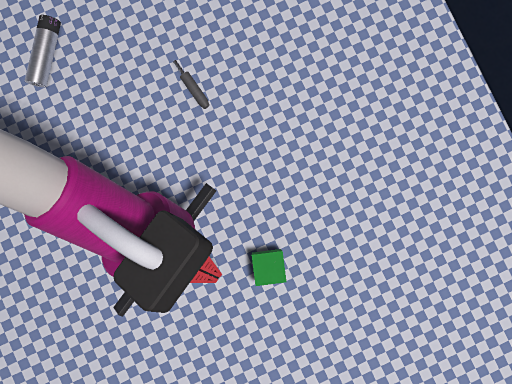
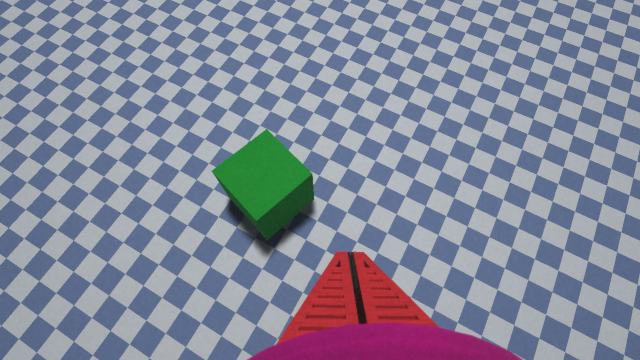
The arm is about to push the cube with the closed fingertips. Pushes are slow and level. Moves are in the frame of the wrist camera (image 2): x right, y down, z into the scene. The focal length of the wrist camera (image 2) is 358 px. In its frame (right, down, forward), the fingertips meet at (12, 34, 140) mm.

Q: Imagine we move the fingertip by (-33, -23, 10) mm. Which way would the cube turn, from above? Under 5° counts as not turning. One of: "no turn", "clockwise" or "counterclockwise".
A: clockwise

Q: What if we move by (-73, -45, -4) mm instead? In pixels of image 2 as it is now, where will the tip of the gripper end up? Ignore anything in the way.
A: (156, 152)
